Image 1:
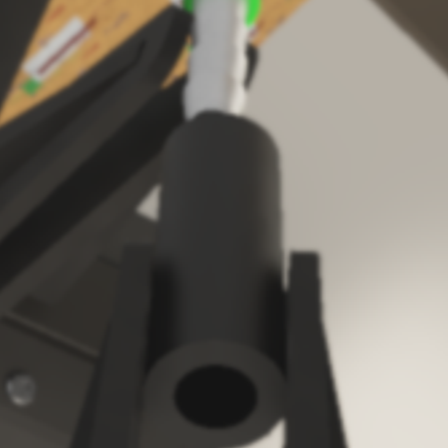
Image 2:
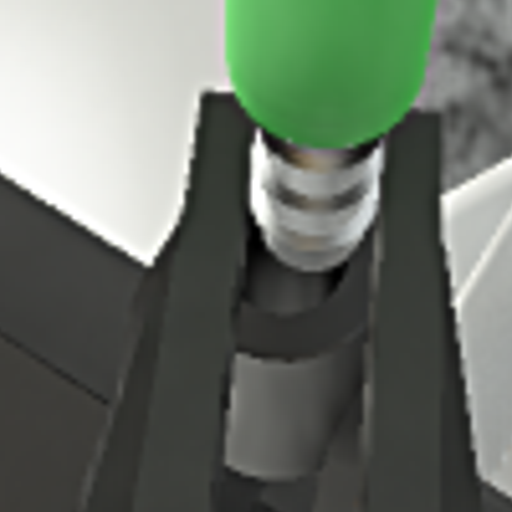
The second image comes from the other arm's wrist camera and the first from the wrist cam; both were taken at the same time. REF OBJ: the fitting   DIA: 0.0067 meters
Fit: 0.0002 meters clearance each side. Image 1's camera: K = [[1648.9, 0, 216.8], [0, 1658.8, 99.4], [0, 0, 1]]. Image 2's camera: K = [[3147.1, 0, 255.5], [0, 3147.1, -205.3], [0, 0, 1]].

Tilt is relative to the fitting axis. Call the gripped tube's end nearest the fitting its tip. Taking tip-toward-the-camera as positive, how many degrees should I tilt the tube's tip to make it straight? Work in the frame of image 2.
-2.6 degrees
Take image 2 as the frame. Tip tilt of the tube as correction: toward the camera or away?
As correction, the tip should be tilted 2.6° away from the camera.
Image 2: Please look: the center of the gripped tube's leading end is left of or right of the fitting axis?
left
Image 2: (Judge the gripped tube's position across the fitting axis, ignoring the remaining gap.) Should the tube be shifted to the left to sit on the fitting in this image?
No
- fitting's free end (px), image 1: (212, 129)
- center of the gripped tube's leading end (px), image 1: (220, 161)
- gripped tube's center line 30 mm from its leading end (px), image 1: (216, 355)
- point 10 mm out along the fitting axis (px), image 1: (208, 187)
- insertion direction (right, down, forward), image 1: [0.04, -0.55, 0.83]
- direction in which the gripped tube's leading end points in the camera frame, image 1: [0.01, -0.52, 0.85]
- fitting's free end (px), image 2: (311, 223)
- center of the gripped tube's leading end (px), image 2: (284, 249)
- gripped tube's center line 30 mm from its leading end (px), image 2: (277, 367)
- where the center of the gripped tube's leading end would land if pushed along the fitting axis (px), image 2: (285, 226)
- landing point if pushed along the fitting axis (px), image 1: (222, 137)
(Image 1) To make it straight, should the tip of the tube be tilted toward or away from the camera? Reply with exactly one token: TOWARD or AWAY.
TOWARD
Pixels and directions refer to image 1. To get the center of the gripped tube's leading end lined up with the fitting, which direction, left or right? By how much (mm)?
left, 1.1 mm
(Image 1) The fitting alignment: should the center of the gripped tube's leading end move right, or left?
left
